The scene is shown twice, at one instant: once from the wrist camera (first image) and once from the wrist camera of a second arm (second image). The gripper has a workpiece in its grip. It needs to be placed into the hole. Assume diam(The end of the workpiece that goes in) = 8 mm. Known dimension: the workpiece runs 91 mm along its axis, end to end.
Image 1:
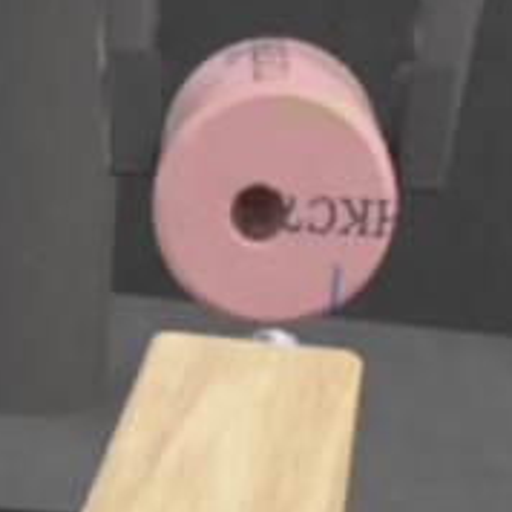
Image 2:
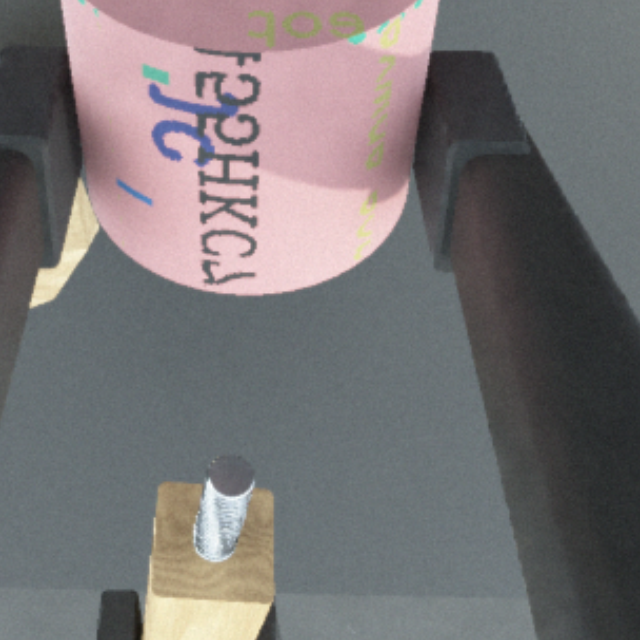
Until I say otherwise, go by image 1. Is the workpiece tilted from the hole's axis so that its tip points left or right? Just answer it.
Right

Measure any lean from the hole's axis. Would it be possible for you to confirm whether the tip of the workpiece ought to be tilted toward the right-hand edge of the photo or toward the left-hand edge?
It ought to be tilted toward the left-hand edge.

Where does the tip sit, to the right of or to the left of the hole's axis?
Right

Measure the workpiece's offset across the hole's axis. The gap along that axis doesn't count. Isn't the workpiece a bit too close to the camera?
Yes

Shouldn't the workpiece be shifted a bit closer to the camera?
No
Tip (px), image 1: [271, 362]
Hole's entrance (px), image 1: [258, 215]
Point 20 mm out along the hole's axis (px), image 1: [260, 255]
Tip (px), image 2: [231, 475]
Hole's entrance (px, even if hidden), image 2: [227, 170]
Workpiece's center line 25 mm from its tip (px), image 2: [213, 545]
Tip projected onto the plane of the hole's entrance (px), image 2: [229, 186]
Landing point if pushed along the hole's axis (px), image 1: [261, 198]

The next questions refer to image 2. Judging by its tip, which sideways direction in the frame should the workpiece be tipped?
Left

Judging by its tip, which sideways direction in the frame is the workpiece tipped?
Right
